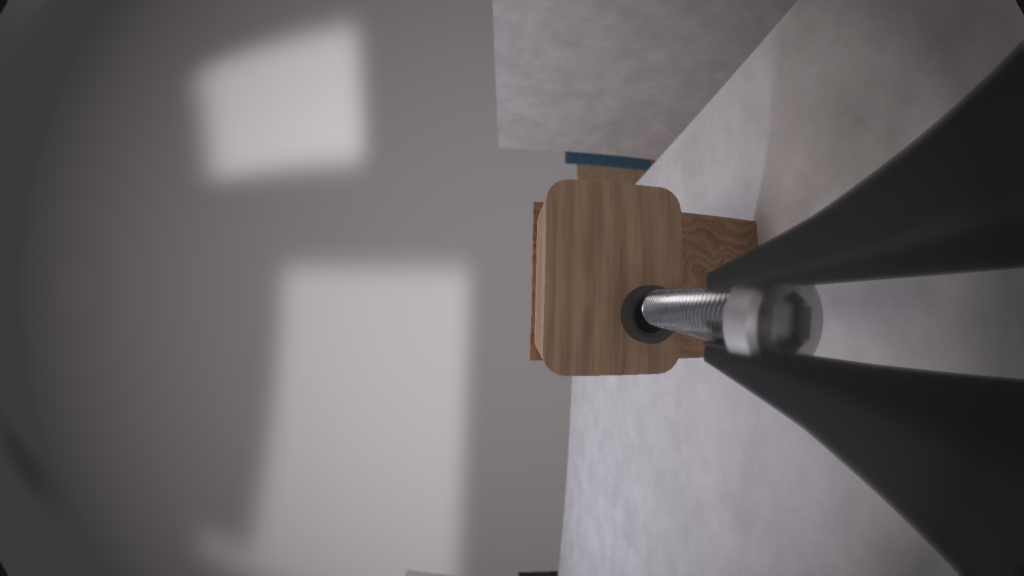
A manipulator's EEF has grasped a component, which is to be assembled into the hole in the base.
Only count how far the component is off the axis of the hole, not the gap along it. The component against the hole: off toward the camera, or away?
toward the camera
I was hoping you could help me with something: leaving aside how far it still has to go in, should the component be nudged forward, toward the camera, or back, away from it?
back
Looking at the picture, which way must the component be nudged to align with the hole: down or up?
Down
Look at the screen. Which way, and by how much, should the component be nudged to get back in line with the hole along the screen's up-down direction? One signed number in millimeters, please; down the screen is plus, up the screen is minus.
+3.1 mm
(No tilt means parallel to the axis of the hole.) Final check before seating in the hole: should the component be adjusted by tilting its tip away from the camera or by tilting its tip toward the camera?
It should be adjusted by tilting its tip 2° toward the camera.
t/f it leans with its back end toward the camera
true
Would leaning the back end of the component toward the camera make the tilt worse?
Yes
